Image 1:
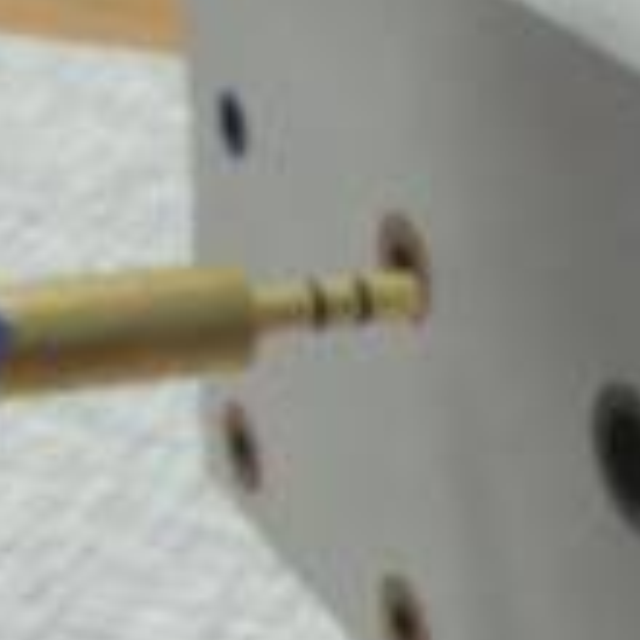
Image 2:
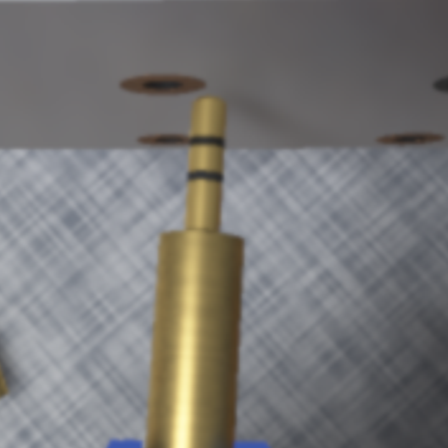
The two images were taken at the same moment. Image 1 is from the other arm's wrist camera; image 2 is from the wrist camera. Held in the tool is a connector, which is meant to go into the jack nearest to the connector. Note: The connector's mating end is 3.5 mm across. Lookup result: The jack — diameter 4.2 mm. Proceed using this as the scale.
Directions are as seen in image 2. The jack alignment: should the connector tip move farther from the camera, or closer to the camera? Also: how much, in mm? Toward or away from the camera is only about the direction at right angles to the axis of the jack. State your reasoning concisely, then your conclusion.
Image 2: tip at x=209, y=99, jack at x=162, y=84
Image 1: tip at x=415, y=295, jack at x=404, y=267
Let g be the gap along the axis, d the offset away from image 2's camera, and s the offset to the right in image 2
s ≈ 4.7 mm
In image 2 it looks 1.4 mm out along the axis: 0.97 g + 0.23 d - 0.01 s = 1.4
In image 1 it looks 2.1 mm across the axis (down is positive): 0.88 d + 0.48 s = 2.1
Solving: g = 1.5 mm, d = -0.2 mm
Answer: farther, 0.2 mm
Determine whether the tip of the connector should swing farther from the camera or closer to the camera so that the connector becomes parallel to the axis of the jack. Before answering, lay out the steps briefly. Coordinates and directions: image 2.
Tip at x=209, y=99
30 mm back along its center line: x=192, y=406
If it were straight, that would be at x=211, y=405
The difference has a component of 2.7 px closer to the camera
At about 1.17 px/mm, that's 2.7 / 1.17 = 2.3 mm
Its back end leans asin(2.3 / 30) = 4° that way, so its tip points farther from the camera
Answer: closer
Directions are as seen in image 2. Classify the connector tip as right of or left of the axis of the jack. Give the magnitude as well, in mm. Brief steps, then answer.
Tip at x=209, y=99, jack at x=162, y=84
Gap along the axis ≈ 1.5 mm
Pushed straight in, it lands at x=209, y=84
Its miss has a component of 47.0 px right
Scale that way ≈ 10.01 px/mm
Offset = 47.0 / 10.01 = 4.7 mm
Answer: right, 4.7 mm
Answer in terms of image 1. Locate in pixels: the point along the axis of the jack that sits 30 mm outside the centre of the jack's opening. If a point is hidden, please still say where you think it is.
x=30, y=350
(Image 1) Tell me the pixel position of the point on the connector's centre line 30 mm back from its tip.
x=23, y=340
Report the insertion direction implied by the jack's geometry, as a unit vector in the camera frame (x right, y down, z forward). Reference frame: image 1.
[0.93, -0.18, 0.31]
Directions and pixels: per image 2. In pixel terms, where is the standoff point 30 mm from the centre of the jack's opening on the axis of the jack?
x=162, y=388
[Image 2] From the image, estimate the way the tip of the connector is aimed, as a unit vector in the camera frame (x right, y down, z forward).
[0.07, -0.98, 0.20]
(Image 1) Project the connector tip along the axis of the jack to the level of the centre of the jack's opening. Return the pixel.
x=433, y=290
